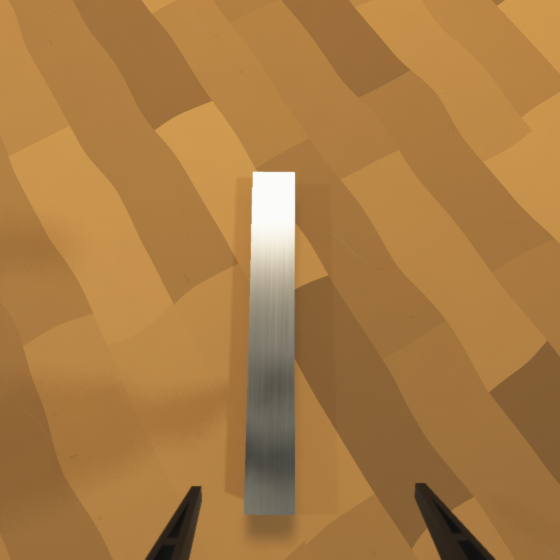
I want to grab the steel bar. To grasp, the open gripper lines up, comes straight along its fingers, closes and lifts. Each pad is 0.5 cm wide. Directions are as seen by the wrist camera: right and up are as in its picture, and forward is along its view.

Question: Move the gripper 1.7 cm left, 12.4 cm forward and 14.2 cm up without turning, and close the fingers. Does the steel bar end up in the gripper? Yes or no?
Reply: No

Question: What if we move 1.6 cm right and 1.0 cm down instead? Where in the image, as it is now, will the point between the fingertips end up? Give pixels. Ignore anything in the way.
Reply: (360, 524)

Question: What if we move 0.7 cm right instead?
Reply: (330, 491)

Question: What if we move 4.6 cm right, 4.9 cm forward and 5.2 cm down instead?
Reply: (405, 548)

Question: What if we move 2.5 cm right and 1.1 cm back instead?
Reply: (399, 512)

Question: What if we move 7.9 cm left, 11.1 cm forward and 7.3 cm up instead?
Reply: (163, 269)

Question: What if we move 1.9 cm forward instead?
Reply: (304, 462)

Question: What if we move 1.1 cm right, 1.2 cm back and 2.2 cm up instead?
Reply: (351, 437)
